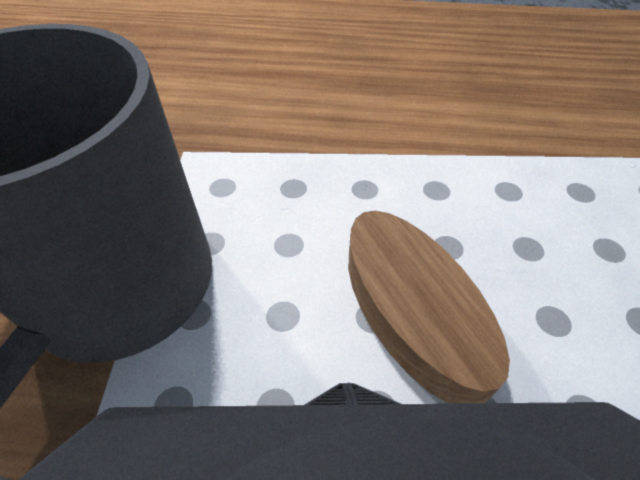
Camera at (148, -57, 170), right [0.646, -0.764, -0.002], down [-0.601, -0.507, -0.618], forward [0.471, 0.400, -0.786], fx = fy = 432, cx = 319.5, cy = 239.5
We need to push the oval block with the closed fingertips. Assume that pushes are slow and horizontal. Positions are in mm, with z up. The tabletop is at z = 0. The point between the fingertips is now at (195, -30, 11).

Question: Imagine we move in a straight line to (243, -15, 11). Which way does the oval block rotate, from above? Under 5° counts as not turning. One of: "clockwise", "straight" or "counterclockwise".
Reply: clockwise

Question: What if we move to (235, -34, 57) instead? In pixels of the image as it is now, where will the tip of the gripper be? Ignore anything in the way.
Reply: (438, 255)
